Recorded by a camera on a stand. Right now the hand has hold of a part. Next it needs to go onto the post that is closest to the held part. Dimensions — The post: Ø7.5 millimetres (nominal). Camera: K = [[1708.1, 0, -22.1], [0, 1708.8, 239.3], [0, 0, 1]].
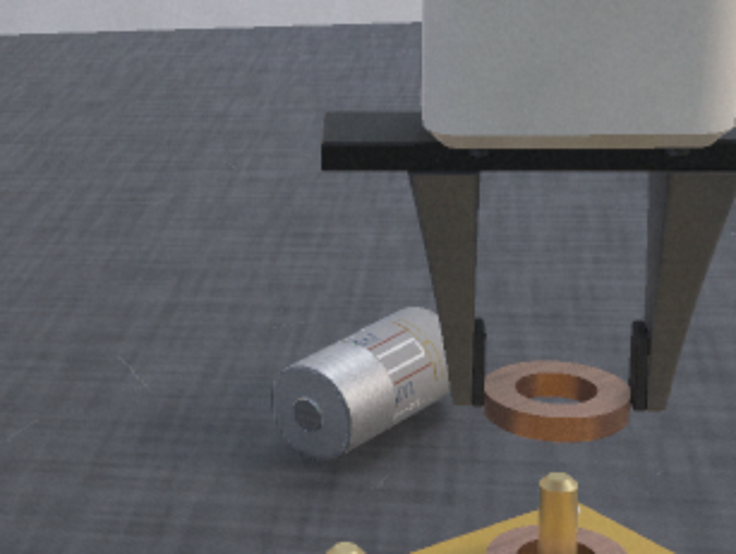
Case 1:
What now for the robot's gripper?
It's lined up and straight, so guide it straight on.
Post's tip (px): [558, 476]
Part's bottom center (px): [554, 412]
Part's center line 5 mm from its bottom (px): [555, 390]
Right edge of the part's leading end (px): [629, 417]
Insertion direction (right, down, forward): [0.09, 0.95, 0.31]
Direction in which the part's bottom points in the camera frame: [0.06, 0.95, 0.32]
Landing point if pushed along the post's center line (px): [554, 470]
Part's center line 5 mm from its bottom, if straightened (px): [555, 390]
